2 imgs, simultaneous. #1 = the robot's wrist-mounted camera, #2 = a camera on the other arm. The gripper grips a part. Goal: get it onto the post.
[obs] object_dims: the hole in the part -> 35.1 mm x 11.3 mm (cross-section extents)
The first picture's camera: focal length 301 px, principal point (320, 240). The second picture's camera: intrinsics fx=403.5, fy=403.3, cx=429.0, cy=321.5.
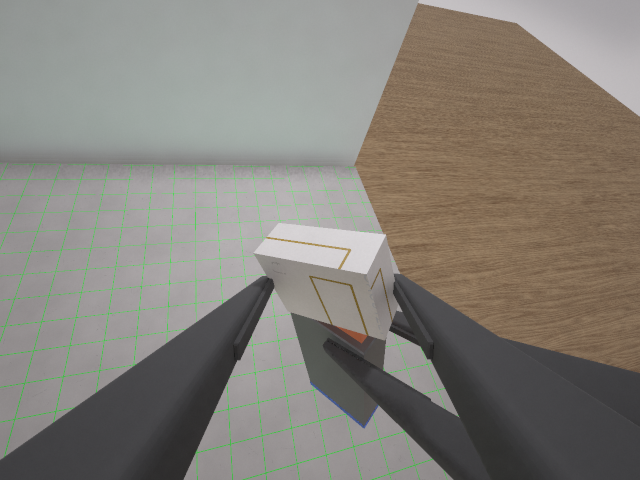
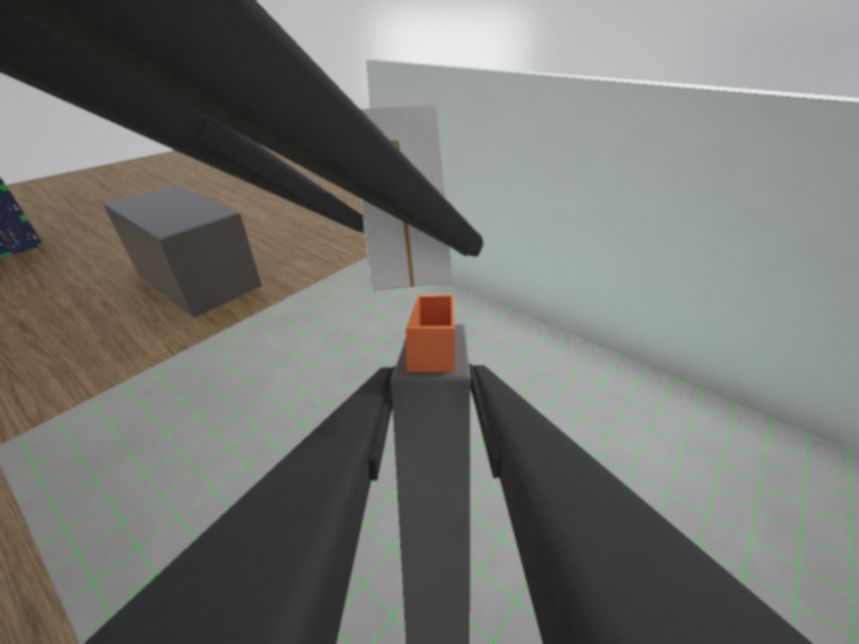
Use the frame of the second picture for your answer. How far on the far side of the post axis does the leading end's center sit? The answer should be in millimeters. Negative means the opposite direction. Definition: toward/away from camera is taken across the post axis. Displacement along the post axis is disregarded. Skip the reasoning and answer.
-8.2
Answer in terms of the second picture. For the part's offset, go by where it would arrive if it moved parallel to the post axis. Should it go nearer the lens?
No
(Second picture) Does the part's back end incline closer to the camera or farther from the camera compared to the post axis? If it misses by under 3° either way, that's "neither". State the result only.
farther
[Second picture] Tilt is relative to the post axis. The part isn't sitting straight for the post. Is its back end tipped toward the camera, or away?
Away
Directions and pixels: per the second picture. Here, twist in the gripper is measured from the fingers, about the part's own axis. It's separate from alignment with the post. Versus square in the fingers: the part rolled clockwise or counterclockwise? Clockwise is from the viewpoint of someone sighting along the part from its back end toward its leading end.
clockwise
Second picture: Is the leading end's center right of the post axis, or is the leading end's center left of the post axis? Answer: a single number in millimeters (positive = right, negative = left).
-6.9
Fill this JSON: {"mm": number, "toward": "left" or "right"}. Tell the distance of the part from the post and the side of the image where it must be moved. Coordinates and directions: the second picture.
{"mm": 6.9, "toward": "right"}
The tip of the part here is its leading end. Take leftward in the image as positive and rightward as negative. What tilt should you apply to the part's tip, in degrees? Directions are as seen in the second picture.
4°
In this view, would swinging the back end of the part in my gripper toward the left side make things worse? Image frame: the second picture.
Yes
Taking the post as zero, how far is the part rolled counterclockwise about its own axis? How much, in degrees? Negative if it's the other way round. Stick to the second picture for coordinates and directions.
12
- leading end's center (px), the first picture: (340, 307)
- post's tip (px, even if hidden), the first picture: (333, 297)
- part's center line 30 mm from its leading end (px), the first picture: (317, 248)
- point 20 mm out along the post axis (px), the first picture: (329, 264)
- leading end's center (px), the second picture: (404, 286)
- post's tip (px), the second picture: (433, 308)
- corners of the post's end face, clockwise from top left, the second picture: (418, 294), (453, 294), (454, 328), (405, 328)
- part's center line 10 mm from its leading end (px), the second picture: (399, 243)
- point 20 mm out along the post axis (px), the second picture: (431, 229)
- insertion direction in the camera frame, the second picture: [0.03, 0.96, 0.28]
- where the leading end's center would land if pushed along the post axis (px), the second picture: (405, 318)
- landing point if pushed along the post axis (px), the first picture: (341, 319)
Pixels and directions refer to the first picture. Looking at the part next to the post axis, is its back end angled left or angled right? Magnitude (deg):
left, 10°
